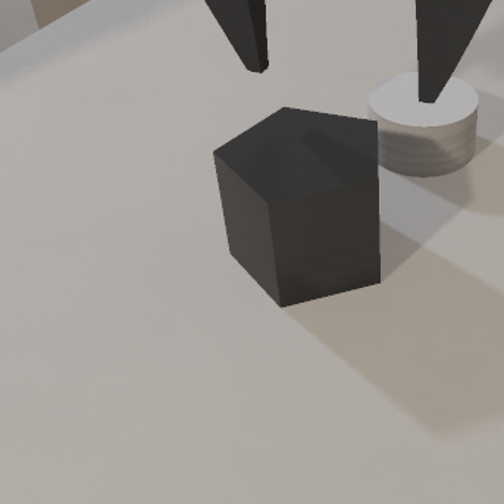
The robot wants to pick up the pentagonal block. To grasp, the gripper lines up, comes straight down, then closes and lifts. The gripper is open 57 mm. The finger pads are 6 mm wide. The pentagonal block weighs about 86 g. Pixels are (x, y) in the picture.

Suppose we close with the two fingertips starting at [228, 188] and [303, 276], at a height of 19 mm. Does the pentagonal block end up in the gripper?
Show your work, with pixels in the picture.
Way in: clear.
The fingers overlap it by 26 mm from their tips.
Width at the pads: 42 mm
Once gripped, the pads press on it about 20° from head-on.
Weight: about 86 g
Center of mass: [309, 203], 18 mm horizontally from the middle of where it's gripped
The pads can hold that.
Answer: Yes
